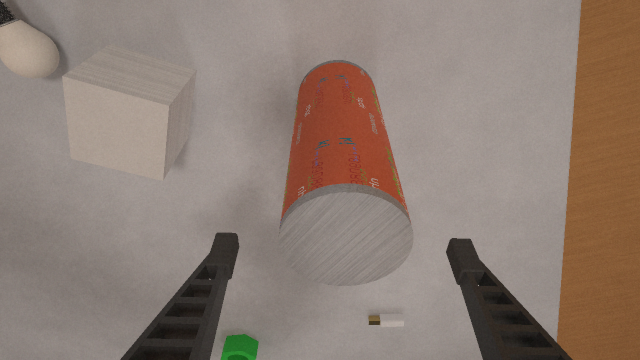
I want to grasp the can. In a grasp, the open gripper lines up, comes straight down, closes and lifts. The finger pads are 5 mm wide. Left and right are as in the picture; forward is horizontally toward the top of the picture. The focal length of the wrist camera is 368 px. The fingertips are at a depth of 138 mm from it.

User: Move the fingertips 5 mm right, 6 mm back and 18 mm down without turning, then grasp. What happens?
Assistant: It's held firmly, and lifts cleanly.
